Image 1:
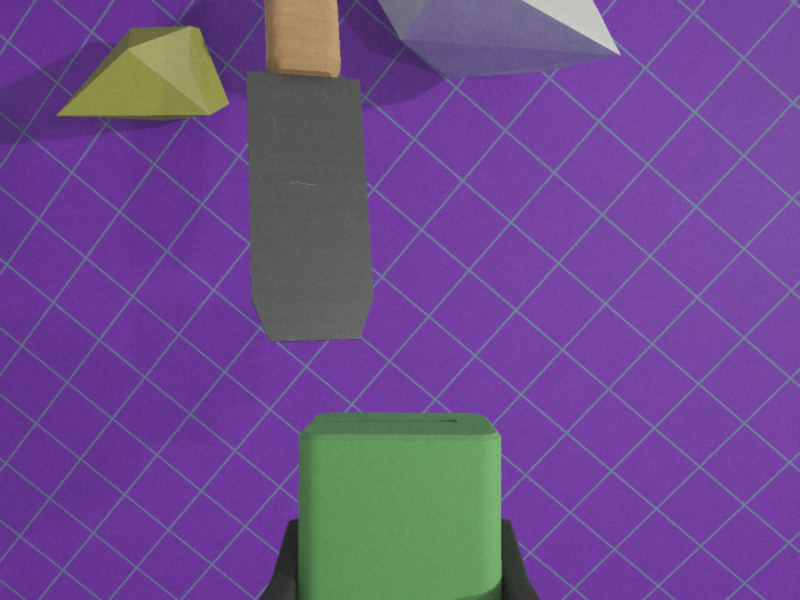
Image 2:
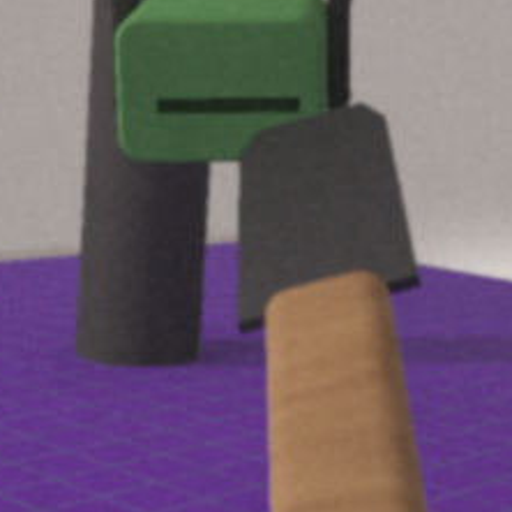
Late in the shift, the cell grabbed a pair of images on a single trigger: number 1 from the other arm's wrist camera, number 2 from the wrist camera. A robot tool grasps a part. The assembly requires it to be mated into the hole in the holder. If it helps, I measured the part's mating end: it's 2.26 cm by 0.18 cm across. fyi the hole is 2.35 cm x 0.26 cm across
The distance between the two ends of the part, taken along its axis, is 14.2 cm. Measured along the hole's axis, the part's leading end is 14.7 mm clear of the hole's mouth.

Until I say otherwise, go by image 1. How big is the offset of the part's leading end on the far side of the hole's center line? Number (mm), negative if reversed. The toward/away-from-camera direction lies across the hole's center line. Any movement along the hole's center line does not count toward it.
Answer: 0.0
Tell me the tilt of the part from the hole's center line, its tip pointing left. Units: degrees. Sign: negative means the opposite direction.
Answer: -3
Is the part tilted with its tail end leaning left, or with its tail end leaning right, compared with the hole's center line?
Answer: left
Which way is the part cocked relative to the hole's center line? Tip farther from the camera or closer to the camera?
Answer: closer
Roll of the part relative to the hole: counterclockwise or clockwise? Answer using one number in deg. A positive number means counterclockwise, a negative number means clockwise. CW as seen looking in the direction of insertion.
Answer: 15
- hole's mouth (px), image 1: [392, 420]
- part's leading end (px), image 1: [315, 340]
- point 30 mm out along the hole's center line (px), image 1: [393, 258]
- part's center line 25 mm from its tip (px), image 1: [309, 212]
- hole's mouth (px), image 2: [228, 105]
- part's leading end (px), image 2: [311, 118]
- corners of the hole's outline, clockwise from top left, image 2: [156, 98], [299, 97], [299, 113], [157, 113]
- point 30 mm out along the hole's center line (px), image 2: [208, 151]
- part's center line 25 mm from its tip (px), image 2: [318, 193]
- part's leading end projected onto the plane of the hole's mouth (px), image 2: [314, 98]
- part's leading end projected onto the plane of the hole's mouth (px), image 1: [314, 421]
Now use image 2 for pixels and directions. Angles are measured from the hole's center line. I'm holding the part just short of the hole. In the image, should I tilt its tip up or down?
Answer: Down
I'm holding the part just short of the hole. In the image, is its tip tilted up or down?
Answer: Up
